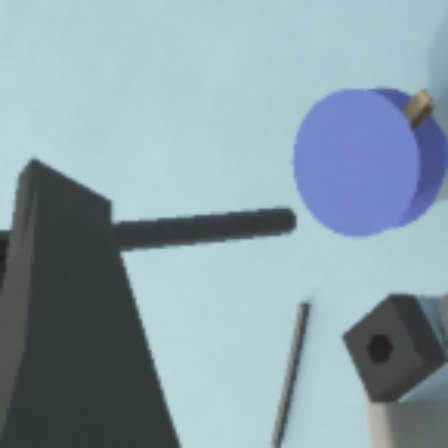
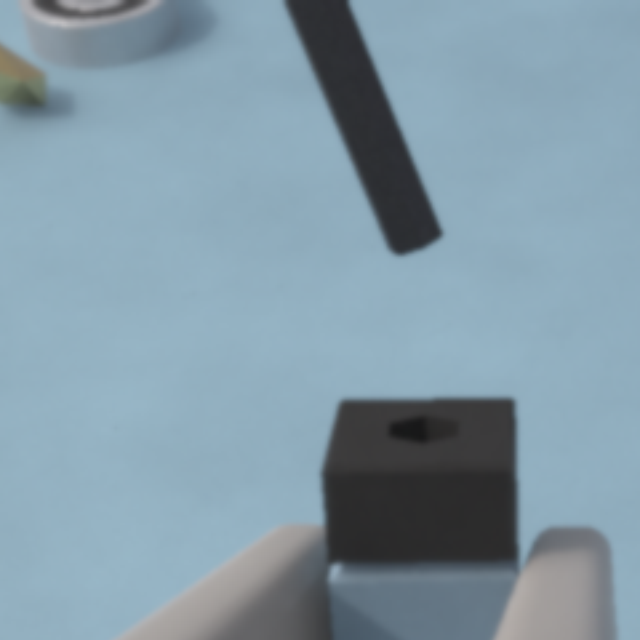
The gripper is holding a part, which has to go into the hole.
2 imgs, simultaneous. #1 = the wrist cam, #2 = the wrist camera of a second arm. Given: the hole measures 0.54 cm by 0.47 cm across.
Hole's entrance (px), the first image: (379, 348)
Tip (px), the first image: (291, 220)
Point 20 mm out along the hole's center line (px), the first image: (290, 345)
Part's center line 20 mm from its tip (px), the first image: (182, 231)
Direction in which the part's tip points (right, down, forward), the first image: [0.96, -0.02, 0.27]
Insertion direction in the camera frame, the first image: [0.85, 0.25, 0.47]
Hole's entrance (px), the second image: (423, 429)
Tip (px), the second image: (417, 245)
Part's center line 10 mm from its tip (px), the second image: (366, 123)
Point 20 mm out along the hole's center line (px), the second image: (408, 122)
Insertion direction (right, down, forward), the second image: [-0.02, 0.89, 0.46]
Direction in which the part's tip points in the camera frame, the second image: [0.33, 0.83, 0.46]
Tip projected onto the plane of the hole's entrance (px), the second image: (420, 311)
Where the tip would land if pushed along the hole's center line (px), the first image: (312, 223)
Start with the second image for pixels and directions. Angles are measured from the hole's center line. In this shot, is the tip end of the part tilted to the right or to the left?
It's tilted to the right.
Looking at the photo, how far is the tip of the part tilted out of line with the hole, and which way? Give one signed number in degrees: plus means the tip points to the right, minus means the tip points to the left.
19.9°
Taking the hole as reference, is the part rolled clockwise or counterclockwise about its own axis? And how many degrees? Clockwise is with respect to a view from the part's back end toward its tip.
17.6° counterclockwise
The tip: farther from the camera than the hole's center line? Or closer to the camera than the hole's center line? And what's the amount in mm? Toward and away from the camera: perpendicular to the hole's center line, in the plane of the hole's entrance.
27 mm farther
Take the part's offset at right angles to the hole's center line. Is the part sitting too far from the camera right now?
Yes
